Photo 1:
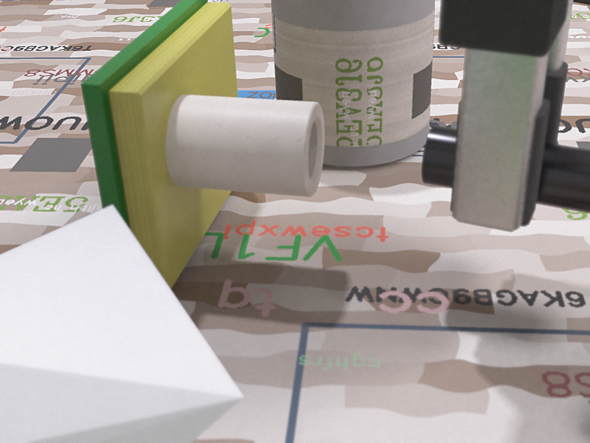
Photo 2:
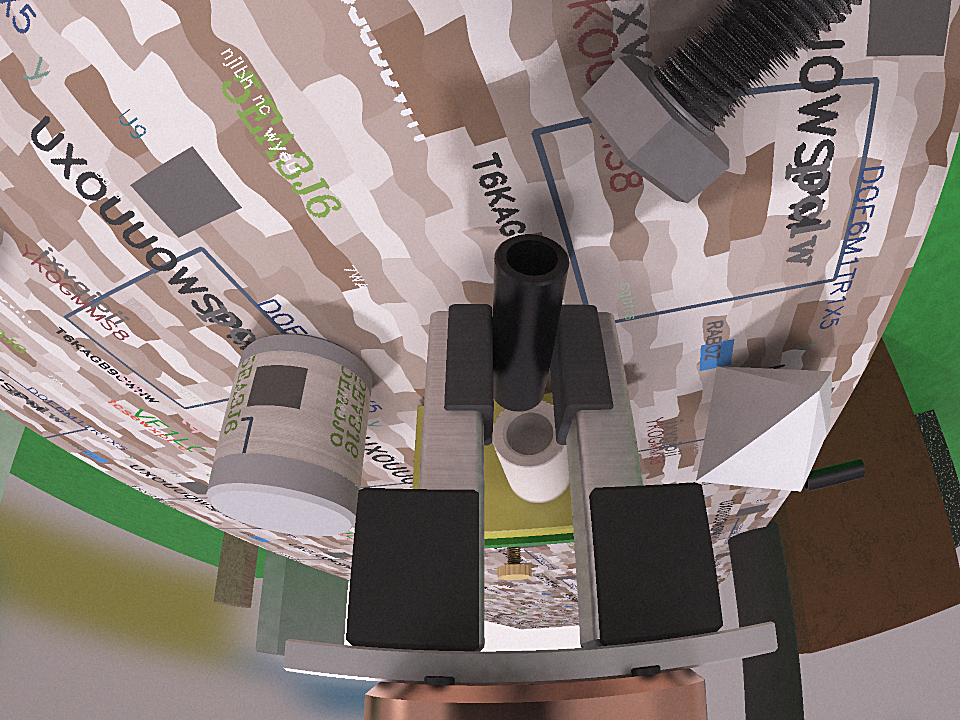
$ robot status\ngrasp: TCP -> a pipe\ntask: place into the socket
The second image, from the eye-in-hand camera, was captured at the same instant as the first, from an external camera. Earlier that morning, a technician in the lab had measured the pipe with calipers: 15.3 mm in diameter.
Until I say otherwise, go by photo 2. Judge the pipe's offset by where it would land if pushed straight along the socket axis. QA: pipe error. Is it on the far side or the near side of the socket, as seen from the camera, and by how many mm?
Near side, 1 mm

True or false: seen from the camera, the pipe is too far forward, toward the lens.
True

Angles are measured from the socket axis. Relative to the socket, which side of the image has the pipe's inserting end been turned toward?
Left

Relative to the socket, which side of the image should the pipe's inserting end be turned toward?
Right
